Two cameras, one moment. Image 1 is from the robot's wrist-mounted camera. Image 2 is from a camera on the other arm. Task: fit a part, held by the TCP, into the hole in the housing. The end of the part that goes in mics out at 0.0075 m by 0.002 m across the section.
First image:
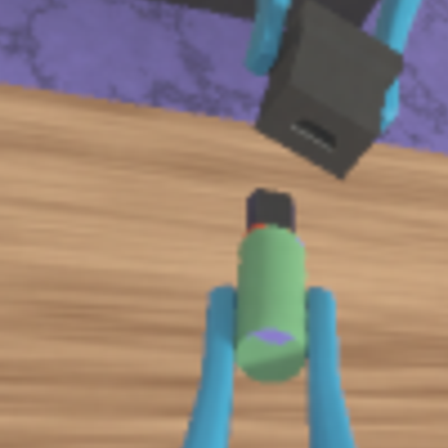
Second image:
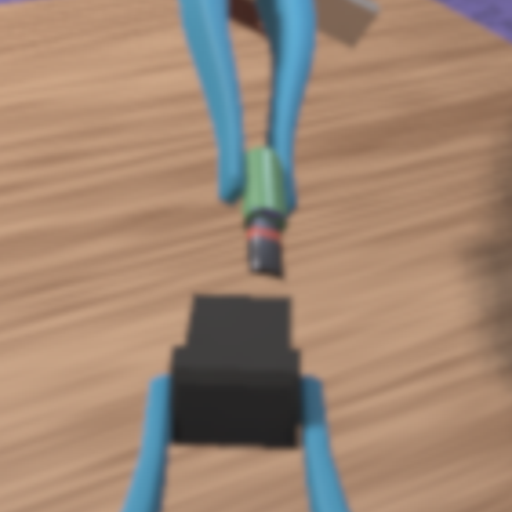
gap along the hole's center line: 17.5 mm
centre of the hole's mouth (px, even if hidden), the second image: (242, 323)
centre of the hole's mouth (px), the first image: (315, 133)
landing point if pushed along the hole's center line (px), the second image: (265, 327)
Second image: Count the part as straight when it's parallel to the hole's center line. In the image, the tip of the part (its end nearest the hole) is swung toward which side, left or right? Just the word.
right
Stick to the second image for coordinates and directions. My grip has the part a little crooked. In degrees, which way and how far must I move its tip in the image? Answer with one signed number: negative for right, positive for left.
5°
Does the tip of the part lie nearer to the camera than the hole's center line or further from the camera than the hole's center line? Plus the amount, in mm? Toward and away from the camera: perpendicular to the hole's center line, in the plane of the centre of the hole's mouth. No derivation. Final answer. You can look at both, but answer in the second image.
further, 0.4 mm
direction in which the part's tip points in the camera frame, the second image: [0.02, 0.51, -0.86]
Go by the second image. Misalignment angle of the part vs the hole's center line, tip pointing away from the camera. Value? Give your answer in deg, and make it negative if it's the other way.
+12
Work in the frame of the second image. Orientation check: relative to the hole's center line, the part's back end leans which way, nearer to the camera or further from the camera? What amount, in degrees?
nearer, 12°
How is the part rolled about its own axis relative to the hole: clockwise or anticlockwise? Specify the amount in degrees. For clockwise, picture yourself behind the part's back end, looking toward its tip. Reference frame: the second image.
anticlockwise, 18°
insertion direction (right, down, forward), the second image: [-0.06, 0.32, -0.95]
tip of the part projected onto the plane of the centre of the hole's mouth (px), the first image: (292, 123)
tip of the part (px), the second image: (268, 273)
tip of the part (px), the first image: (272, 196)
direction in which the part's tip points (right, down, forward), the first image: [0.01, -0.34, 0.94]
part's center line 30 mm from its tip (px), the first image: (270, 330)
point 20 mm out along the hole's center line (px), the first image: (295, 218)
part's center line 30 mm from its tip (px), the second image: (262, 175)
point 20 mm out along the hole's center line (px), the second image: (247, 262)
